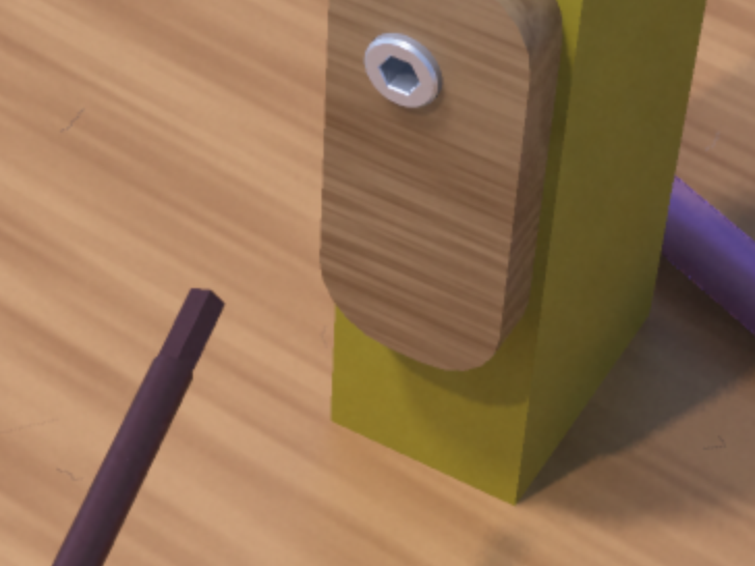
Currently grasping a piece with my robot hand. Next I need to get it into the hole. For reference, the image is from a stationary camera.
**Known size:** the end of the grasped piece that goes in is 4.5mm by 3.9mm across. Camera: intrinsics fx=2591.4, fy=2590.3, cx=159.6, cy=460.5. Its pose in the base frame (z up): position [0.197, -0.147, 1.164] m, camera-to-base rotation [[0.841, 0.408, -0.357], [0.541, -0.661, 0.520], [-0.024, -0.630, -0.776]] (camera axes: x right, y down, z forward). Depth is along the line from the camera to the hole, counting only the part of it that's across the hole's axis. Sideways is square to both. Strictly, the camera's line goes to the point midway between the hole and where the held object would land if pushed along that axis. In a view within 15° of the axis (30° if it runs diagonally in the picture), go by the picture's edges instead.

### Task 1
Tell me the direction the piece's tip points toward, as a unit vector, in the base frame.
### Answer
[-0.20, 0.98, 0.04]
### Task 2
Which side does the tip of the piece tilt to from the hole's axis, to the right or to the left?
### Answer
left
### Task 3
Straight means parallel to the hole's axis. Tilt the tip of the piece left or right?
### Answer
Right
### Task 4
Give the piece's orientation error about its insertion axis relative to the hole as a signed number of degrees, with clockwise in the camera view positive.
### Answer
-14°
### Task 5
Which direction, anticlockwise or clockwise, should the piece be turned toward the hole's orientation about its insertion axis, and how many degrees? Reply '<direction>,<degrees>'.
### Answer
clockwise,14
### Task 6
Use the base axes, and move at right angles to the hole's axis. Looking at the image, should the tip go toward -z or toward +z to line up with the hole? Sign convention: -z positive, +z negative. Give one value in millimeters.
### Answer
0
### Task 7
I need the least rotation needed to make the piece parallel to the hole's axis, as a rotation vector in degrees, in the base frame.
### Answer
[-2, 0, -12]
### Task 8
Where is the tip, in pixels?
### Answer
(206, 300)
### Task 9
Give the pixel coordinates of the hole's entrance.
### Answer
(399, 75)
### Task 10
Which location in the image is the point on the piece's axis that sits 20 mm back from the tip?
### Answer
(136, 444)
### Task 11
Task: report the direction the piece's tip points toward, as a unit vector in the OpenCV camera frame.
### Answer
[0.36, -0.75, 0.55]
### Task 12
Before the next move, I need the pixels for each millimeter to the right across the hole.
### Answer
8.9
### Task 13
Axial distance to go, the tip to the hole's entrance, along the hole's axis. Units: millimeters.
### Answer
40 mm
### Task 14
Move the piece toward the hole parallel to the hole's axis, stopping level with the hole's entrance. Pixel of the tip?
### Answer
(398, 73)
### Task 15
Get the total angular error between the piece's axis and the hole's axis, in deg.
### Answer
12
